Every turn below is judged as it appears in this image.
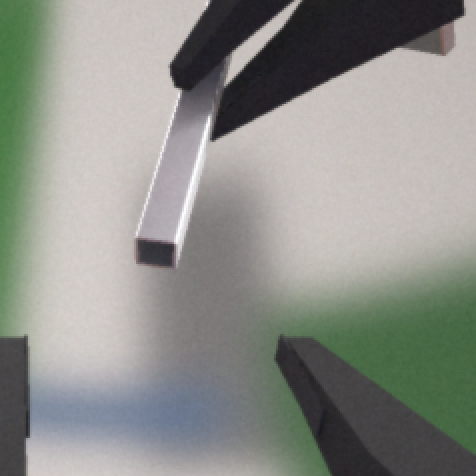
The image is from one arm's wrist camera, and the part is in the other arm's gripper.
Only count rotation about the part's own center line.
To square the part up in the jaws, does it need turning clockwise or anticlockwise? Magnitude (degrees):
Anticlockwise, 21 degrees
